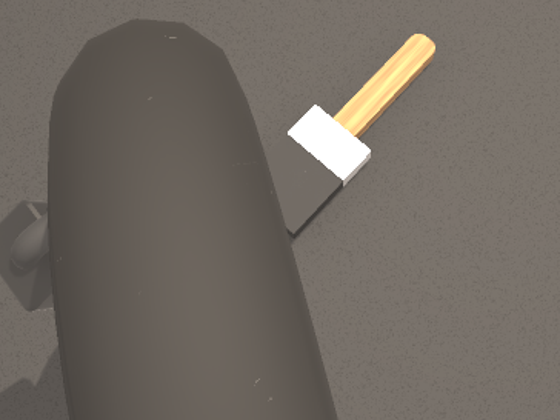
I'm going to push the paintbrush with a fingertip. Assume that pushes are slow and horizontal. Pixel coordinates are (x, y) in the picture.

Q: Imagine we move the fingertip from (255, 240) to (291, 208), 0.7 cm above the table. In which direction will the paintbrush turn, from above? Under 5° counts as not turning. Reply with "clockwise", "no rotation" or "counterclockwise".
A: no rotation
